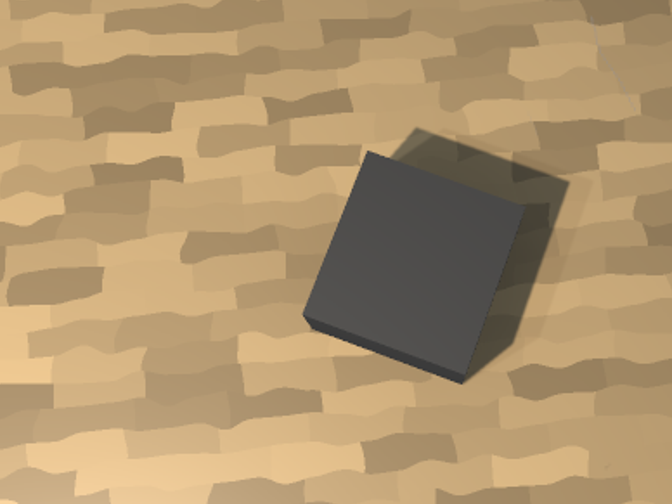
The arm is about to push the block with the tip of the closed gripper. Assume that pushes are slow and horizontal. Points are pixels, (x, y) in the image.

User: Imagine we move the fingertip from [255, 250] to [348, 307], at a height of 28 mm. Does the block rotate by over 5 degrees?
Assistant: Yes.
